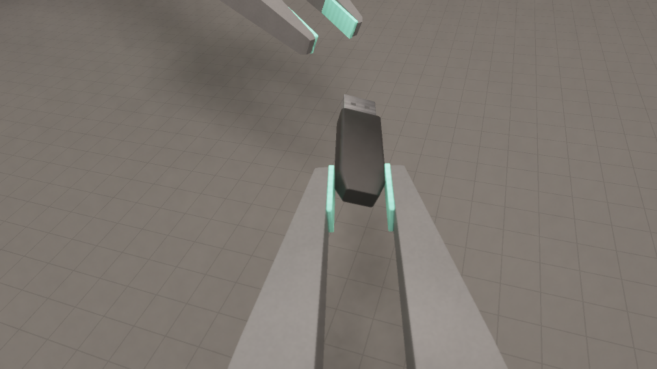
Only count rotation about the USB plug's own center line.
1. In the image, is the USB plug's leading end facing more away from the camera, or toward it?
away

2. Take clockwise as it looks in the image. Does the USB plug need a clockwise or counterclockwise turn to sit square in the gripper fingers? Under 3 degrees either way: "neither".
counterclockwise
